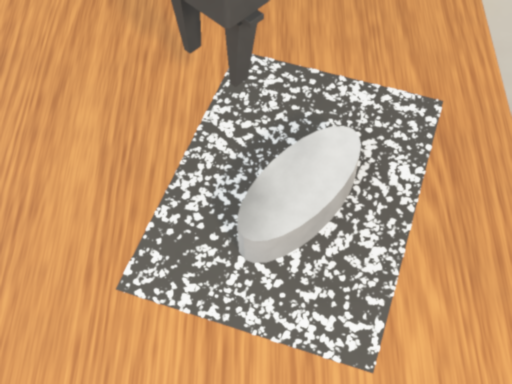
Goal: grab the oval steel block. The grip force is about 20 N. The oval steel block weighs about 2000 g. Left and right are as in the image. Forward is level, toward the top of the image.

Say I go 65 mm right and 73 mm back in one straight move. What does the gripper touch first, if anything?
Nothing
